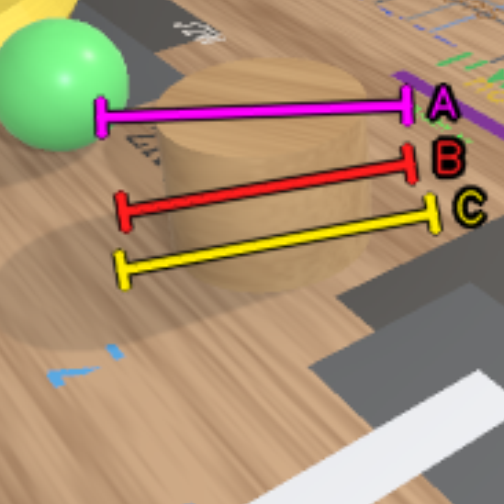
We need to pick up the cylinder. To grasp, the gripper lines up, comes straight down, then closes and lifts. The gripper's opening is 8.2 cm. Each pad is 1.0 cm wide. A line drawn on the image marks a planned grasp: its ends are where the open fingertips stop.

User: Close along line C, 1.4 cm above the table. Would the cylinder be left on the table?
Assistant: Yes
